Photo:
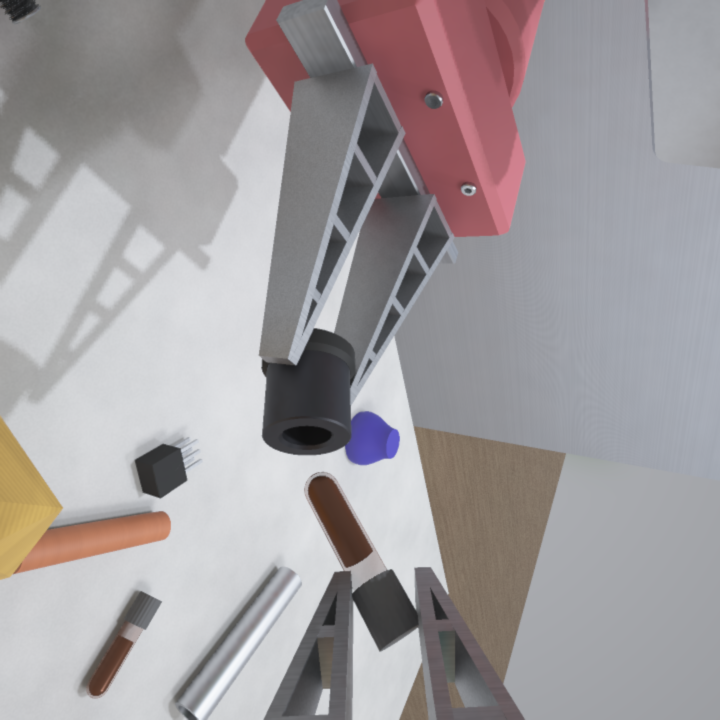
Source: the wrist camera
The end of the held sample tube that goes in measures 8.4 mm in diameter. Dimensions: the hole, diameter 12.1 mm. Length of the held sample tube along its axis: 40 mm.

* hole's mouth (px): (306, 438)
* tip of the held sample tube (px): (314, 475)
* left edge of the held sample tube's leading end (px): (306, 478)
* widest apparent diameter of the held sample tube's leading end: 16 px
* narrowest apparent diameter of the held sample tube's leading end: 6 px
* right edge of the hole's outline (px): (331, 438)
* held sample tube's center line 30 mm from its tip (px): (376, 591)
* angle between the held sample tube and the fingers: 45°
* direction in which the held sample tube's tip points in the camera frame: [-0.50, -0.72, 0.49]
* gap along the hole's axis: 8 mm
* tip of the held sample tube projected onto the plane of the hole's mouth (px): (314, 445)
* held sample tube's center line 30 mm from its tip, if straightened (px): (311, 612)
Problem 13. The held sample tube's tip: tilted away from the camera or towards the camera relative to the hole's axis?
away
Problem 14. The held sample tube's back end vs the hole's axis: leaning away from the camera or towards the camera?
towards
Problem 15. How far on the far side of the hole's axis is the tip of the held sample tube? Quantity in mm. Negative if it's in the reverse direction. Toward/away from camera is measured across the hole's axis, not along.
4
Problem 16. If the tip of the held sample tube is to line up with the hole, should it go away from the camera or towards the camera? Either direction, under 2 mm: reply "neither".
towards
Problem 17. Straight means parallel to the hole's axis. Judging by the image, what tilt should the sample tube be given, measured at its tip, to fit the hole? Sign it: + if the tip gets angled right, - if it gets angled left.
27°
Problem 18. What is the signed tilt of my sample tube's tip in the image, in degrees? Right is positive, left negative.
-27°
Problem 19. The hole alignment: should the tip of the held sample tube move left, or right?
left
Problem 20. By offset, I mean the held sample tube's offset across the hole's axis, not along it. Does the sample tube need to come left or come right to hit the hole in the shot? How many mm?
Left, 2 mm
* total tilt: 27°
